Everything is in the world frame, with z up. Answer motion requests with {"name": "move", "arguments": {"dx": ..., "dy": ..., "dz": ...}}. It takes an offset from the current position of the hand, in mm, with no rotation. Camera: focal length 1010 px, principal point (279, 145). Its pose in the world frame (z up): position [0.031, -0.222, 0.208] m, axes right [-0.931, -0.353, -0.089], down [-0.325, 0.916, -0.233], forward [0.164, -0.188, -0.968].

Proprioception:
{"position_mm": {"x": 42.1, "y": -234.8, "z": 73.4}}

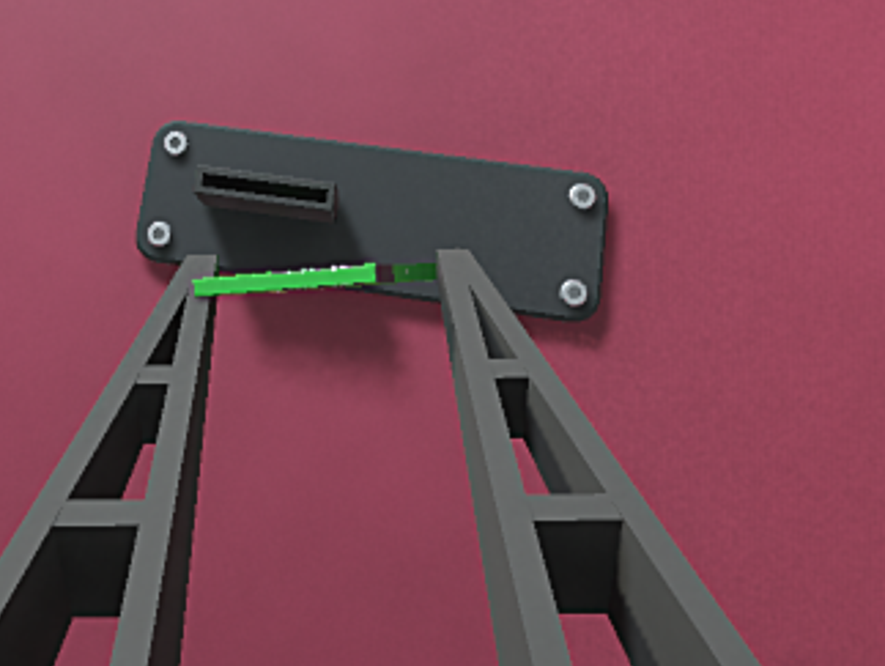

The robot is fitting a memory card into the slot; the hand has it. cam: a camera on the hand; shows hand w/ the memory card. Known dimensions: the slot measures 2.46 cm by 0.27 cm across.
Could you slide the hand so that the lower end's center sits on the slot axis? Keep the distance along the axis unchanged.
{"name": "move", "arguments": {"dx": 27.3, "dy": -13.0, "dz": 0.0}}
